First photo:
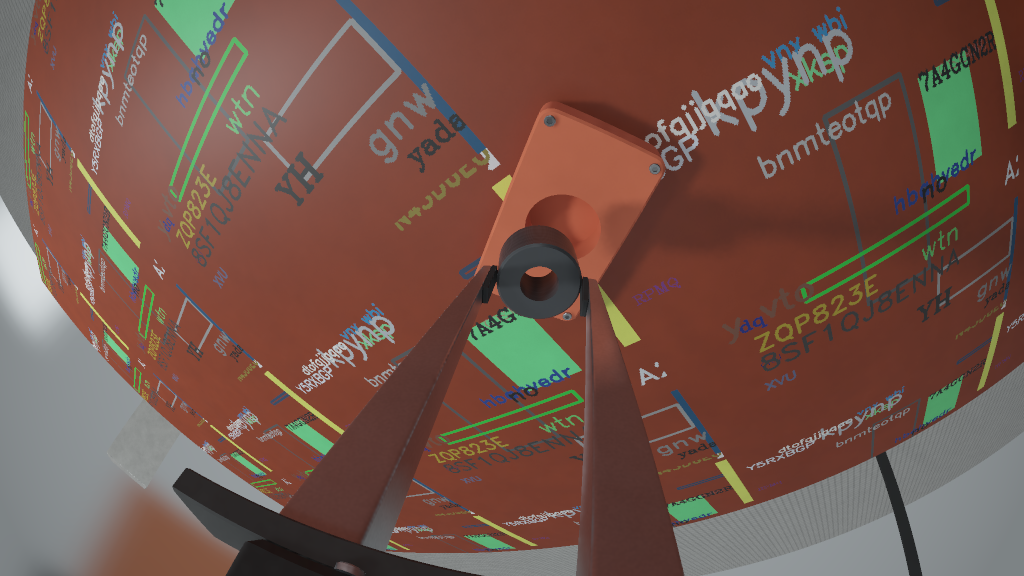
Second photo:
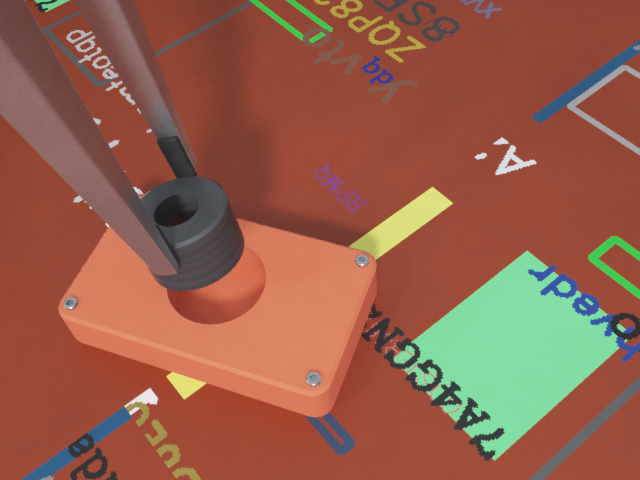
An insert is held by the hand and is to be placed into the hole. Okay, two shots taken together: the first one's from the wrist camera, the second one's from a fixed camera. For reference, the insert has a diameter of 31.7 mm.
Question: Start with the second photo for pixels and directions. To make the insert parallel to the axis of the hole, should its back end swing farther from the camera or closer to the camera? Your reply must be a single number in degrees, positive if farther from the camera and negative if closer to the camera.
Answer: -10.2
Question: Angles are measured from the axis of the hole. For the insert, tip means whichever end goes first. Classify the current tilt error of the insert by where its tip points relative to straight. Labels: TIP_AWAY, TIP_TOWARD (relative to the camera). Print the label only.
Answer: TIP_TOWARD
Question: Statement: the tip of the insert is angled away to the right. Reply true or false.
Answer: true
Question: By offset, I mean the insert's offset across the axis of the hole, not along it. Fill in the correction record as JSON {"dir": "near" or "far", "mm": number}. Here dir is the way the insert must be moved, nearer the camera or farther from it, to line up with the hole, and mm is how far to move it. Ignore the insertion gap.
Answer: {"dir": "far", "mm": 8.1}
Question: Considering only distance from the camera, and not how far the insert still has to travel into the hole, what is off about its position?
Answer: It is too close to the camera
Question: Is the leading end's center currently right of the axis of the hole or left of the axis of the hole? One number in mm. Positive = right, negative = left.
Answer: -3.2
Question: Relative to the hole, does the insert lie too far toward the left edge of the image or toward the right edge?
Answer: It lies too far toward the left edge.
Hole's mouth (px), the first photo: (562, 229)
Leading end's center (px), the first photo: (537, 261)
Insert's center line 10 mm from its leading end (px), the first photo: (538, 272)
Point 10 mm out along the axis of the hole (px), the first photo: (561, 240)
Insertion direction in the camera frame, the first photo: [0.16, -0.60, 0.79]
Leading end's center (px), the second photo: (197, 253)
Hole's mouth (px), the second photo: (216, 280)
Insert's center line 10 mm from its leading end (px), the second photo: (186, 231)
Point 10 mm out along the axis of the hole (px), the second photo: (211, 265)
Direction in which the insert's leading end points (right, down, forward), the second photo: [0.21, 0.68, 0.70]
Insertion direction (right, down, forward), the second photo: [0.07, 0.59, 0.80]
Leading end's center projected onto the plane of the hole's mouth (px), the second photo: (213, 301)
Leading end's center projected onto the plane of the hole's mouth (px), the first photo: (544, 227)
